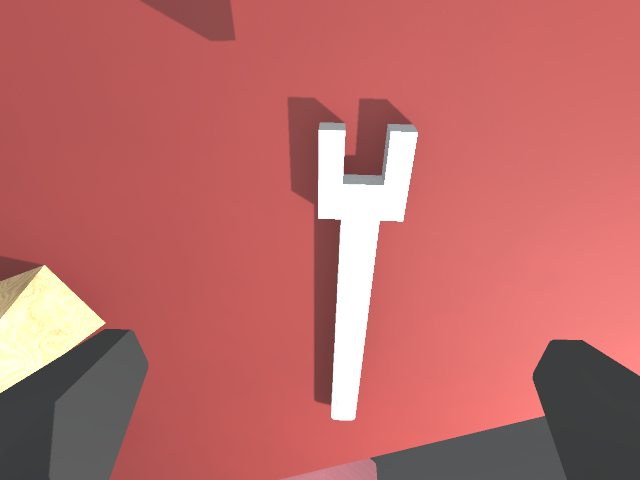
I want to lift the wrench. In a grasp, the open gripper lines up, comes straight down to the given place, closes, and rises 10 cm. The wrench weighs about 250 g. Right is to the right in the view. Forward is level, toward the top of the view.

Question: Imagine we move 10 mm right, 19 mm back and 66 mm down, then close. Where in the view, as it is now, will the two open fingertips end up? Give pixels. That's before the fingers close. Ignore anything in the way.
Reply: (242, 257) and (477, 260)

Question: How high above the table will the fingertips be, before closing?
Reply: 6 mm

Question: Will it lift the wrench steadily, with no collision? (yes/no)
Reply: yes
